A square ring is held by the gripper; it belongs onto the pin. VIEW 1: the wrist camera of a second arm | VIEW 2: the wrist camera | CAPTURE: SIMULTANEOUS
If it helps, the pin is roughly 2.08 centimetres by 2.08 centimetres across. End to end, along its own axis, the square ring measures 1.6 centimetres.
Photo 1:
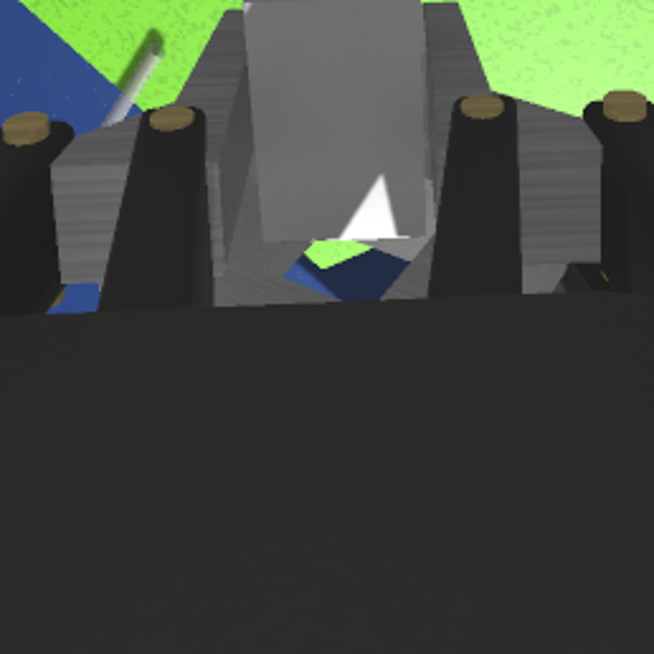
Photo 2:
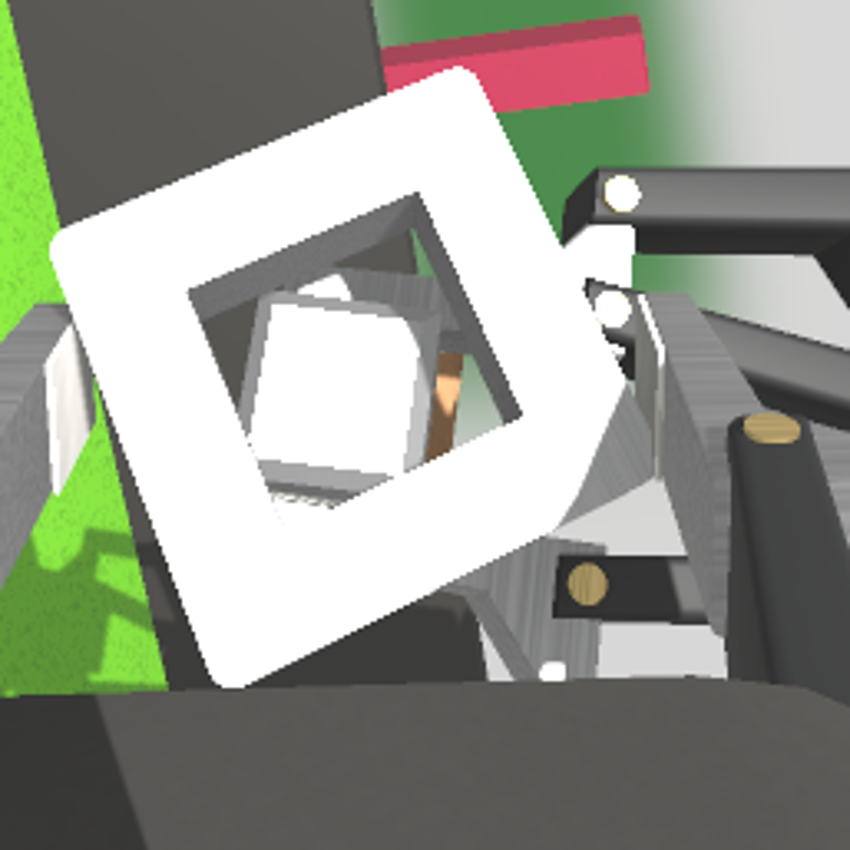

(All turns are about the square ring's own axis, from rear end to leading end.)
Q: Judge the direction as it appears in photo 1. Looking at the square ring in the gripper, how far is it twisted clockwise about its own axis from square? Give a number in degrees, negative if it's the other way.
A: +24
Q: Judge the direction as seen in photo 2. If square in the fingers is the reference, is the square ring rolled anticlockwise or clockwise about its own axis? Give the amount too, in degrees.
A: 24° anticlockwise
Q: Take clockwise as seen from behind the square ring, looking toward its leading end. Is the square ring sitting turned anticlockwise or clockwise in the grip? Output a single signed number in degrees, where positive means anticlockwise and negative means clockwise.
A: +24
